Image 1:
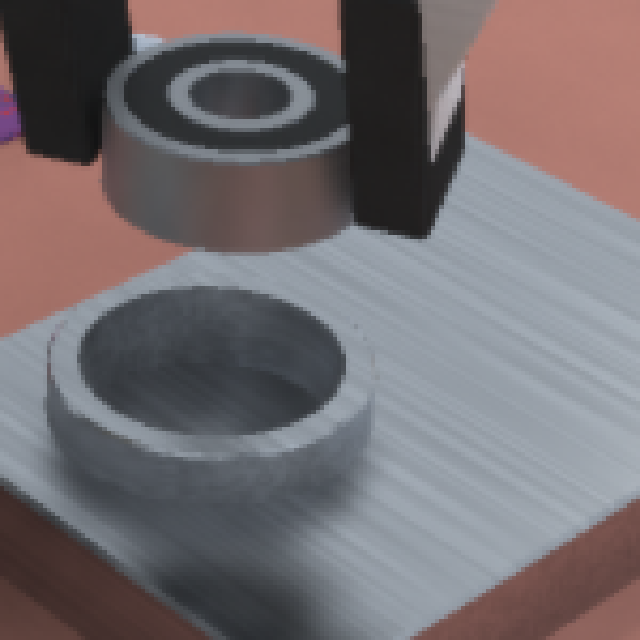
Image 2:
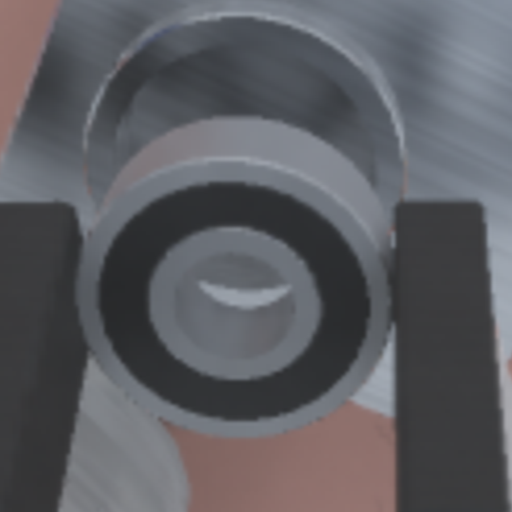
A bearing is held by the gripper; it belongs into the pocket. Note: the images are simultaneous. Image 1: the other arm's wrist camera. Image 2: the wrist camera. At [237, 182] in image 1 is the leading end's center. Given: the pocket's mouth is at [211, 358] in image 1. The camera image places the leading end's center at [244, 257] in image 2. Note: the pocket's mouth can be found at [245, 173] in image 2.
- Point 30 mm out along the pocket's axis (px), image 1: [221, 116]
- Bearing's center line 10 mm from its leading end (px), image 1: [240, 97]
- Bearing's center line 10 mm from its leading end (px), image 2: [234, 305]
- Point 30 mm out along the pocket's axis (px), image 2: [216, 295]
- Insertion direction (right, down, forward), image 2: [0.00, -0.49, 0.87]
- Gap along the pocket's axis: 22.5 mm
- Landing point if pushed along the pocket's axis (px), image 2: [262, 171]
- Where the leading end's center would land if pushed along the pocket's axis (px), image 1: [228, 361]
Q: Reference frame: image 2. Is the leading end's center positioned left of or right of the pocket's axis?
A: Right
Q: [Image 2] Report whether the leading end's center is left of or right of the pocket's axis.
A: Right
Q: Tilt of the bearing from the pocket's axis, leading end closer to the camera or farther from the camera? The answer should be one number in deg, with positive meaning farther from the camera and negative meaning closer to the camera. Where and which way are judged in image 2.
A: -0.1
